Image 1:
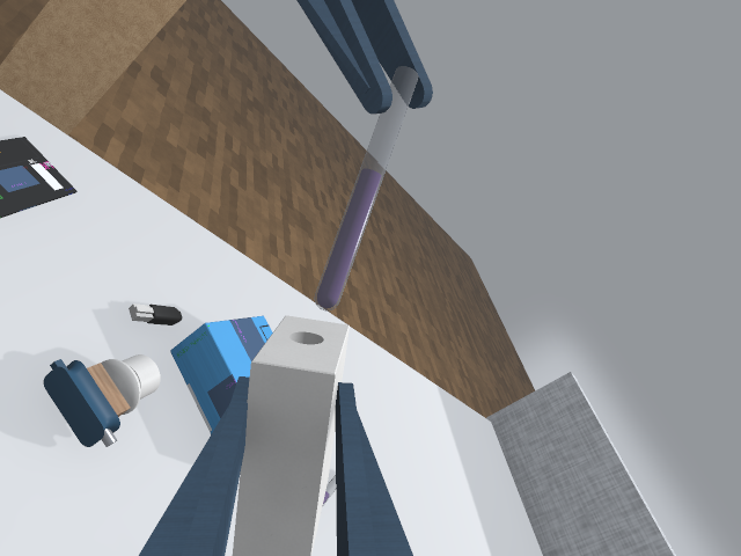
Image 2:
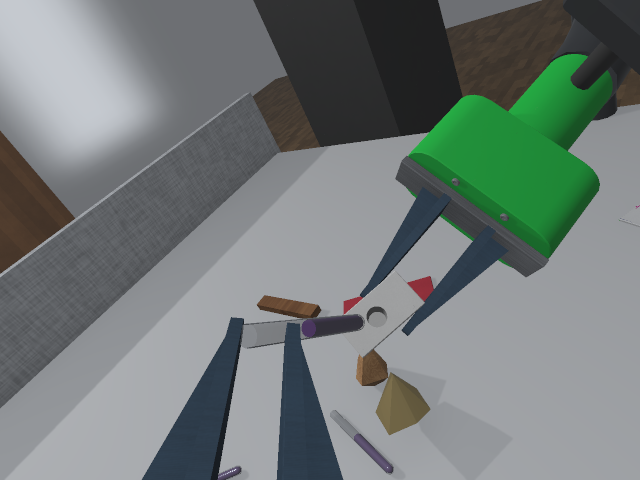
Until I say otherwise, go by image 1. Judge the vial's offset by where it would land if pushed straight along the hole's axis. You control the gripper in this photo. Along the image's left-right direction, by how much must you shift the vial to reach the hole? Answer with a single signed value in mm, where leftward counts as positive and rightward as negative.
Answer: +4.2 mm
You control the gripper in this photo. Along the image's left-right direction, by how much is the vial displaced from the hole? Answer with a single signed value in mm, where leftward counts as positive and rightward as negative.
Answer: -4.2 mm
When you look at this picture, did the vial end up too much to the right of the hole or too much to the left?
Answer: right
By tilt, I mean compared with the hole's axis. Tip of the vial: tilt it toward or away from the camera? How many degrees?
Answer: Away, 20°
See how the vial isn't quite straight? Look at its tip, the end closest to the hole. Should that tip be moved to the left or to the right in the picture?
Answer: Right
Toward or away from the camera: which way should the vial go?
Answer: Toward the camera
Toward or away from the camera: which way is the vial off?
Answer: Away from the camera
